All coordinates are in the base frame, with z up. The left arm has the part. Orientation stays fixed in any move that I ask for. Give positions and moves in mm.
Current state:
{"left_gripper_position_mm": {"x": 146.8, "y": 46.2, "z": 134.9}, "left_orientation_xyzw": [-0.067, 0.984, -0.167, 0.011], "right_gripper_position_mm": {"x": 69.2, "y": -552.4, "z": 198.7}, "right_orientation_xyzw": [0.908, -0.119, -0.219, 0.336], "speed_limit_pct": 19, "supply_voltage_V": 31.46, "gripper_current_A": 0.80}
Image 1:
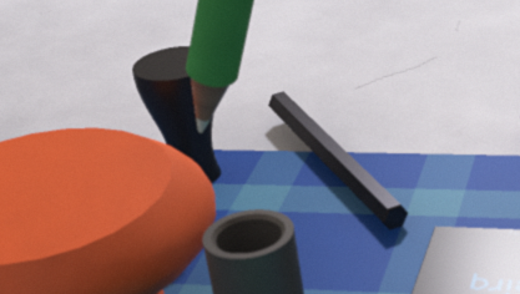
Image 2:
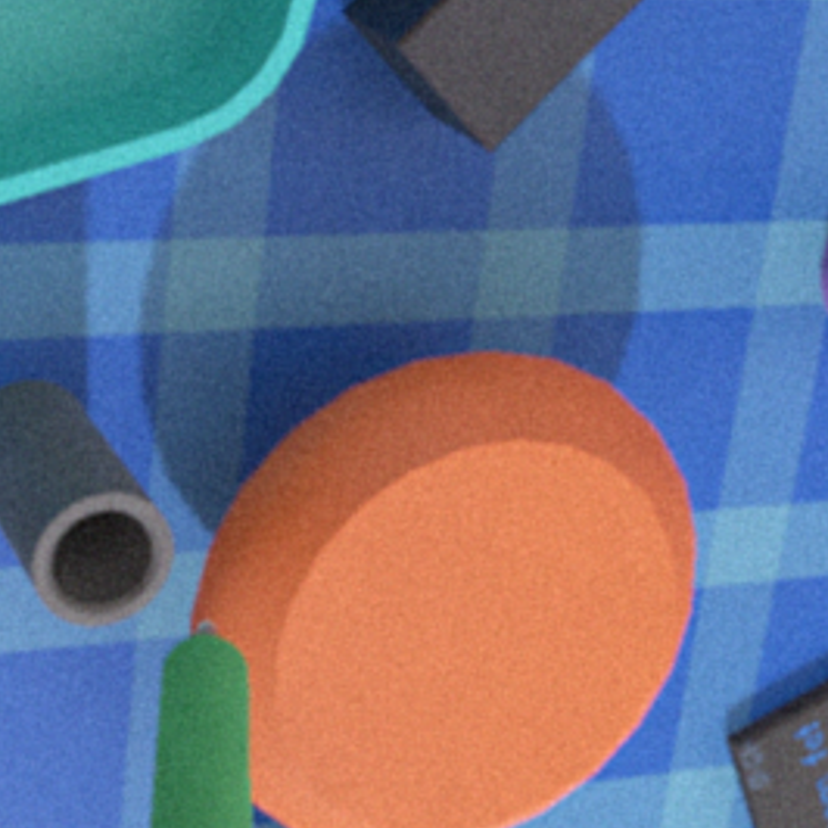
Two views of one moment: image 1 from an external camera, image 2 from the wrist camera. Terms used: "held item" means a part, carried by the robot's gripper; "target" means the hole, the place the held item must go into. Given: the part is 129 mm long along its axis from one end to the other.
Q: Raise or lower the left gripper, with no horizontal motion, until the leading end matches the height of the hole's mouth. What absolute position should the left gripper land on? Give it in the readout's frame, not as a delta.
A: {"x": 146.8, "y": 46.2, "z": 112.3}
